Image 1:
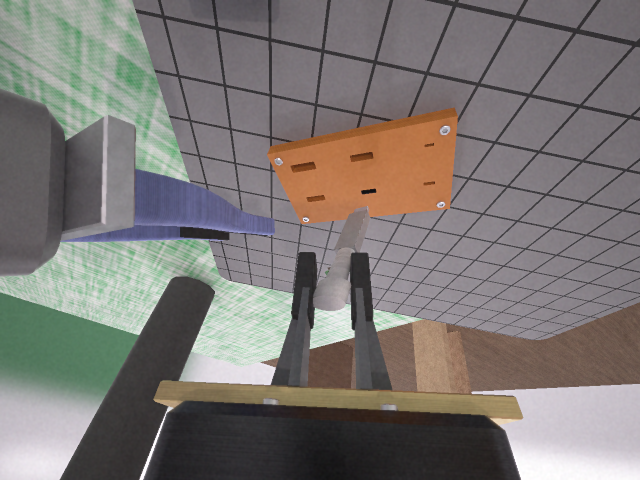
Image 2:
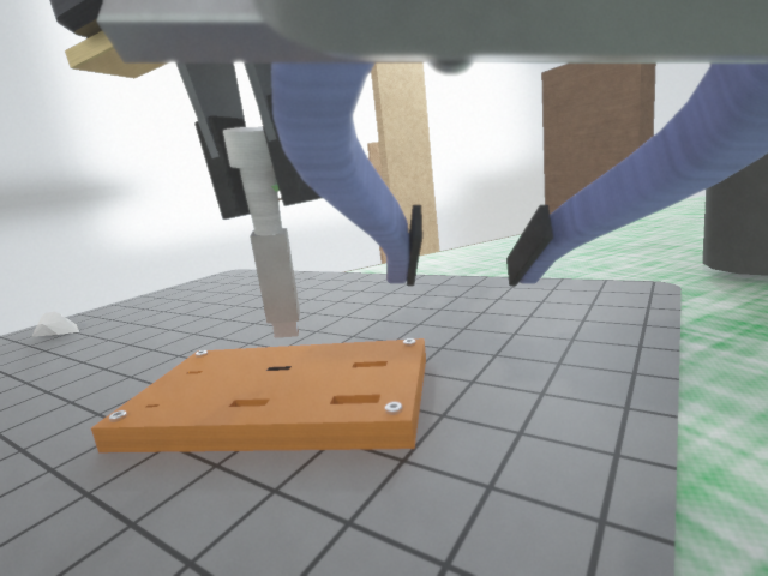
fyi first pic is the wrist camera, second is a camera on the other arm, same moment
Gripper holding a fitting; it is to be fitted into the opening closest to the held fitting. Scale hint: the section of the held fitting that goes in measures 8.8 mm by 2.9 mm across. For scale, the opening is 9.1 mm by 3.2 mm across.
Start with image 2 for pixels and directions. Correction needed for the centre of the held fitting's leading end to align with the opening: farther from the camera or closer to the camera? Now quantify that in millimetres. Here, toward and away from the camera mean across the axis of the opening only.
closer, 1.1 mm
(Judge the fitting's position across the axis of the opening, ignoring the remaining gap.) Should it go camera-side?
Yes.
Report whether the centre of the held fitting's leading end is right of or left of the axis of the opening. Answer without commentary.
right
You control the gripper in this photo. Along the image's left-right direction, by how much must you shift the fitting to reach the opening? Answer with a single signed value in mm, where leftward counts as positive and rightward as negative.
+5.1 mm
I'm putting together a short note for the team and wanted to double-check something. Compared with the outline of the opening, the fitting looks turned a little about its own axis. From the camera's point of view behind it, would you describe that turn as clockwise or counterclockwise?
Counterclockwise
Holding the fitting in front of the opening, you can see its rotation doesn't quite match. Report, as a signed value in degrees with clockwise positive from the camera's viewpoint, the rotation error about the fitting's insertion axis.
-12.1 degrees
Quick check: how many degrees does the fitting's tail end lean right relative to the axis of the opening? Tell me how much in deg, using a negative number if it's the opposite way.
0.1
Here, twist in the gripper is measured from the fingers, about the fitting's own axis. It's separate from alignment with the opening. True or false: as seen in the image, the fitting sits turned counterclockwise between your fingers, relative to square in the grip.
True
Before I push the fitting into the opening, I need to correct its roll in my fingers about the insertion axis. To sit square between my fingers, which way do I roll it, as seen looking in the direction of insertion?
Clockwise
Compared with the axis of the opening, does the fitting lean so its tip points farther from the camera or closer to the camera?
farther
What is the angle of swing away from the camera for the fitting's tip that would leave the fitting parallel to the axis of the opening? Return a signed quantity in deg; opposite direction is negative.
-14.8
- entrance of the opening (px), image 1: x=368, y=191
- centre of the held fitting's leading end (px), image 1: x=362, y=209
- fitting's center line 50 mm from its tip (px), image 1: x=341, y=263
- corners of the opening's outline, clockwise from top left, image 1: x=361, y=190, x=375, y=188, x=376, y=192, x=361, y=194
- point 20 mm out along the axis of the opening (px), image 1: x=367, y=214
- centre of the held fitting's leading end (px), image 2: x=286, y=335
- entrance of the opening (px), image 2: x=278, y=368
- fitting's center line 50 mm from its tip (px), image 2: x=264, y=207
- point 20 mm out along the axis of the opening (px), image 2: x=269, y=318
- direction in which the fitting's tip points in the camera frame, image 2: [0.04, 0.88, 0.48]
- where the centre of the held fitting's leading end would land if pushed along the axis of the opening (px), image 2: x=292, y=364
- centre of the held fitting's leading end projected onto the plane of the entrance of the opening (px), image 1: x=362, y=196
